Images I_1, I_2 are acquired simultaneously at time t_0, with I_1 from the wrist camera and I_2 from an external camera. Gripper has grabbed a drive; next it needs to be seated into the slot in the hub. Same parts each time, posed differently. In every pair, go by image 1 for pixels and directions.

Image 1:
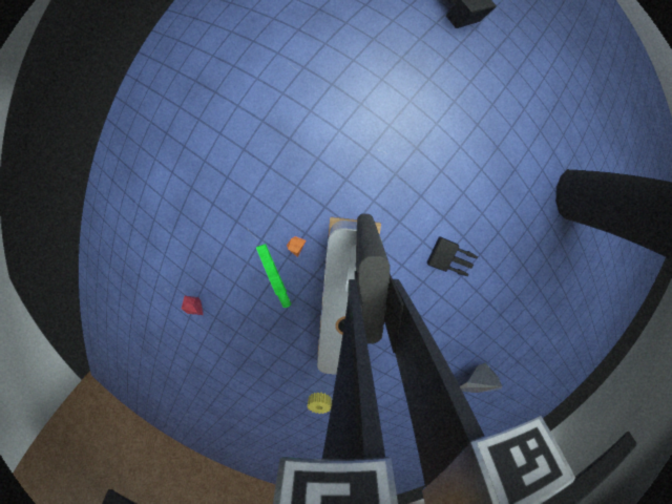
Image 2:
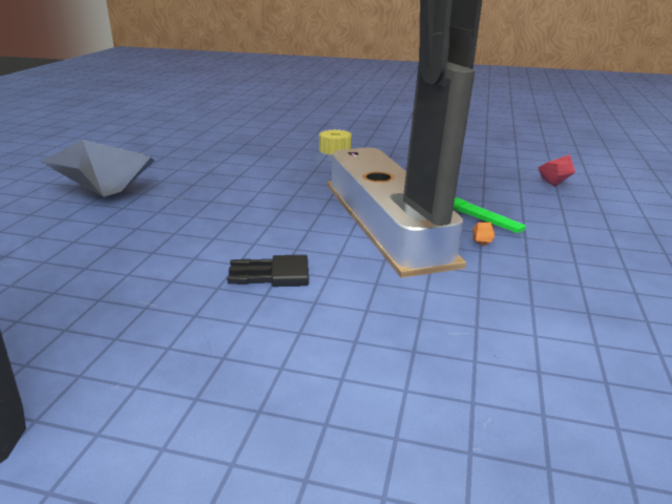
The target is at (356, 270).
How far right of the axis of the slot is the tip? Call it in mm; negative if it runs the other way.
9.5
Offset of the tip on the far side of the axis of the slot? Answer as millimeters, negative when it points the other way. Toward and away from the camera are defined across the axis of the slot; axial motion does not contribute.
-25.8
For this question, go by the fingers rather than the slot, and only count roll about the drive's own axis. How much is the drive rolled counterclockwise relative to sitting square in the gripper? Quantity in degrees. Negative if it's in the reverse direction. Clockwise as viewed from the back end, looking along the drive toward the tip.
0
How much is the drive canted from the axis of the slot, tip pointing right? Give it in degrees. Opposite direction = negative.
2
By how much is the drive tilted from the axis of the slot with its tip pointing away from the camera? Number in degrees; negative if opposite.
1
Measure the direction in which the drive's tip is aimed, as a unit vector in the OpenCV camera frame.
[0.07, -0.34, 0.94]
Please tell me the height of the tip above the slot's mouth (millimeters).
8.1 mm

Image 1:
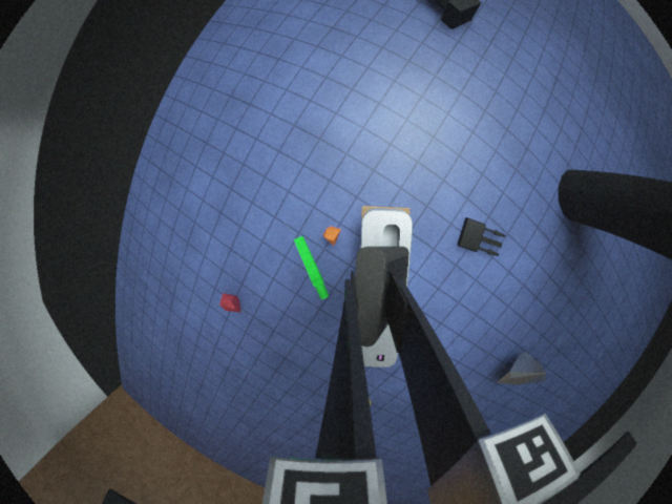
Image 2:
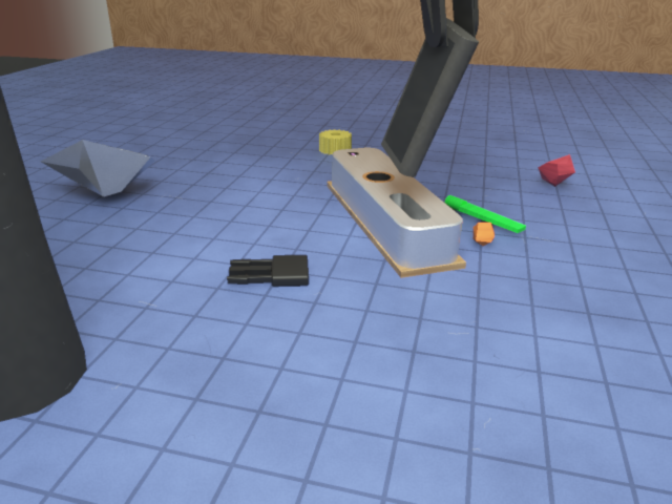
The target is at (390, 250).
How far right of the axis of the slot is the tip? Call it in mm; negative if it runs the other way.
1.0
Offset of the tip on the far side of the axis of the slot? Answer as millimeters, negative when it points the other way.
12.9
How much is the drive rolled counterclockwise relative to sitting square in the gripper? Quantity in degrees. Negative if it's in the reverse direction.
-4
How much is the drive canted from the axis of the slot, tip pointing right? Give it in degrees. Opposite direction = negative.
10
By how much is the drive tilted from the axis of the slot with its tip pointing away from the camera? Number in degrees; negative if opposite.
16
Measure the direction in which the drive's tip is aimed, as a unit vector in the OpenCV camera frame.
[0.40, -0.03, 0.92]
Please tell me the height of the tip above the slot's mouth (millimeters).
28.6 mm
